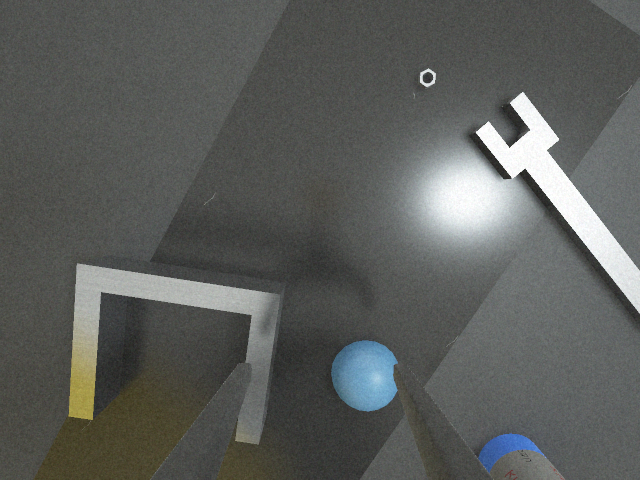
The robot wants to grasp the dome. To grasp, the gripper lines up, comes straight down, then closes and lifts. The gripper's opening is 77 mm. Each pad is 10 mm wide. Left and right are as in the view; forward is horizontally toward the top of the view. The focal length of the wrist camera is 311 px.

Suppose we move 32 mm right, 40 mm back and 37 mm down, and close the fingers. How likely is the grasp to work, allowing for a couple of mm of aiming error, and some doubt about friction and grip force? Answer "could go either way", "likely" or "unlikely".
unlikely

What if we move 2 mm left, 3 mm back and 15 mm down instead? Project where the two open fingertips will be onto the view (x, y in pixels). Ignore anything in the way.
[253, 360] and [383, 360]

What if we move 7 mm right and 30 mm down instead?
[272, 345] and [393, 346]

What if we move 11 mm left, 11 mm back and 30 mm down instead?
[245, 361] and [364, 361]

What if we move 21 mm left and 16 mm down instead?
[223, 355] and [352, 355]
